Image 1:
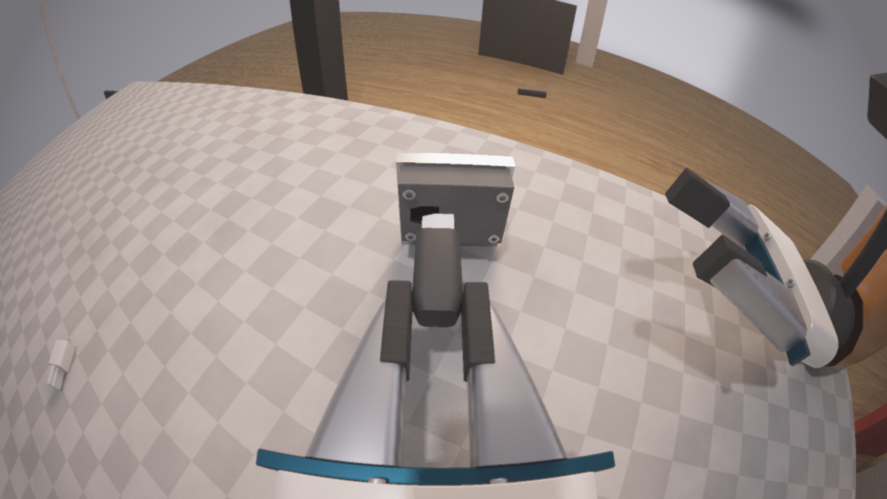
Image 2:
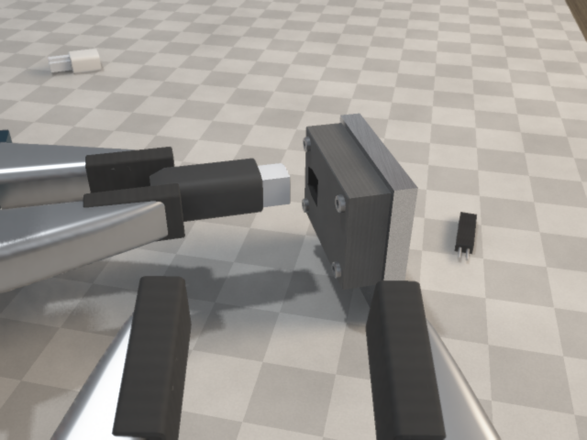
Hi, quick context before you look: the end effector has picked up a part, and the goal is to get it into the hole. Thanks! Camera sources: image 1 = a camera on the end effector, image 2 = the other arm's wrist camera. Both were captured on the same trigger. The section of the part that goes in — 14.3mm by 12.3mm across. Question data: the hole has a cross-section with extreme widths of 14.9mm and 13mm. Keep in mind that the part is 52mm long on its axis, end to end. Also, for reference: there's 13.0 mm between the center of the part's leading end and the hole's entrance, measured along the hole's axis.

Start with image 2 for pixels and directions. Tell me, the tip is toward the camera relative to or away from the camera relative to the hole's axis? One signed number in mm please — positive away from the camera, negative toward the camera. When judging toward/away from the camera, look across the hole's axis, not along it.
-9.5
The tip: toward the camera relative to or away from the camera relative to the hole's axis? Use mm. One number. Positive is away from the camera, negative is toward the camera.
-9.5
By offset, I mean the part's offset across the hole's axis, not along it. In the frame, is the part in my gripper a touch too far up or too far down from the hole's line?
up
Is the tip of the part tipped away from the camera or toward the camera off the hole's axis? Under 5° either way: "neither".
neither
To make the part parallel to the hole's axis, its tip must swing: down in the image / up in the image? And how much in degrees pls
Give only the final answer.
0°
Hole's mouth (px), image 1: [424, 215]
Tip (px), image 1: [437, 223]
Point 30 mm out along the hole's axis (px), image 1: [422, 260]
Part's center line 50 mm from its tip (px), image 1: [437, 314]
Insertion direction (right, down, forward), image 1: [-0.01, -0.75, 0.66]
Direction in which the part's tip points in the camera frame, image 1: [-0.01, -0.75, 0.66]
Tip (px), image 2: [286, 181]
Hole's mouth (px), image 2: [312, 184]
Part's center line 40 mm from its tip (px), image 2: [183, 193]
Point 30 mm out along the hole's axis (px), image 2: [241, 193]
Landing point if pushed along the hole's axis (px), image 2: [317, 177]
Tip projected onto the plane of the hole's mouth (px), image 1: [437, 205]
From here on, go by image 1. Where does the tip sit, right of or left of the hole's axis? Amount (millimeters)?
Right, 6.7 mm
